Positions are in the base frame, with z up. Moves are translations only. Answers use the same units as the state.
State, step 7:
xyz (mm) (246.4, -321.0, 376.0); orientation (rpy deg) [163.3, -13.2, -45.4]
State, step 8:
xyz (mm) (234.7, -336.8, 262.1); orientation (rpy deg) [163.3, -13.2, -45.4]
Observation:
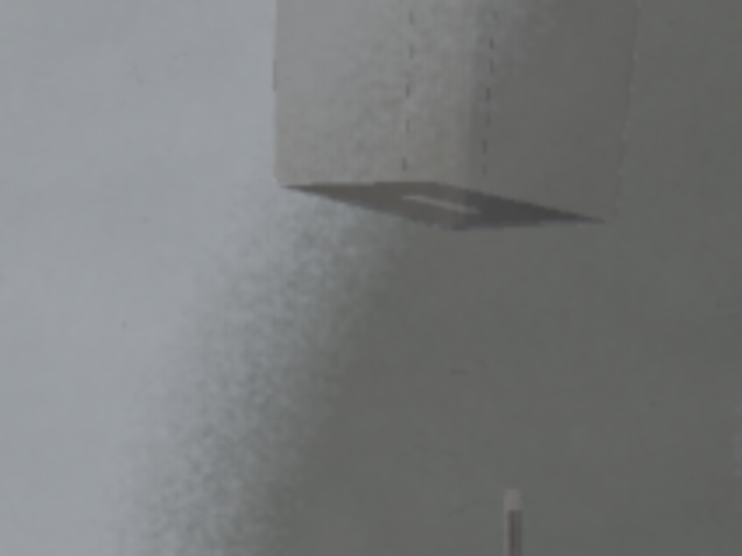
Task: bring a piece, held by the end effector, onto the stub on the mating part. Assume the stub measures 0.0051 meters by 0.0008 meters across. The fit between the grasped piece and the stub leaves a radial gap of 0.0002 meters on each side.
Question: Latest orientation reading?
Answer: [163.3, -13.2, -45.4]
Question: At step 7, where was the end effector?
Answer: (246.4, -321.0, 376.0)
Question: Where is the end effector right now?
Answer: (234.7, -336.8, 262.1)
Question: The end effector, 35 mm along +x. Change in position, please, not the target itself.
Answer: (35.0, 0.0, 0.0)
